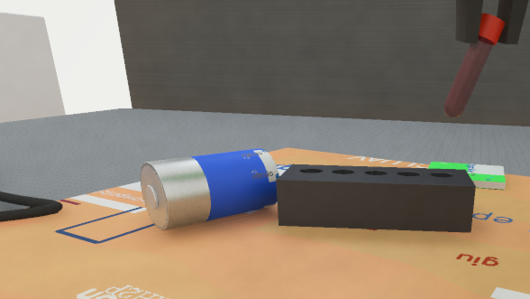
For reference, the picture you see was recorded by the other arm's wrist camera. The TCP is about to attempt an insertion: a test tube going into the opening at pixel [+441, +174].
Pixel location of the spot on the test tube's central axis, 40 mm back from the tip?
(486, 33)

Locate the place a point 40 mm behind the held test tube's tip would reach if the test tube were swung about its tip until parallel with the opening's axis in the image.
(456, 26)

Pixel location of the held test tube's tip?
(449, 116)

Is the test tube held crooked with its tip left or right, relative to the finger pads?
Left

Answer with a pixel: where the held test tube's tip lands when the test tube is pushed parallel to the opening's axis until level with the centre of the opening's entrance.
(444, 177)

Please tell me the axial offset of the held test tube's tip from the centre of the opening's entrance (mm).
30.2 mm

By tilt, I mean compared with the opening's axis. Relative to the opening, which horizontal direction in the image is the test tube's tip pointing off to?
Left

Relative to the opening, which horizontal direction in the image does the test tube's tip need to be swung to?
Right

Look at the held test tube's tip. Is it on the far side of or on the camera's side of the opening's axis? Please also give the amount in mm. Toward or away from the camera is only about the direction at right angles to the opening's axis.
Hard to tell from this view: somewhere between 14.0 mm to the camera's side and 3.0 mm to the camera's side. A closer look or another angle would help.

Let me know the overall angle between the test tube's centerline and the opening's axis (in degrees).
21°
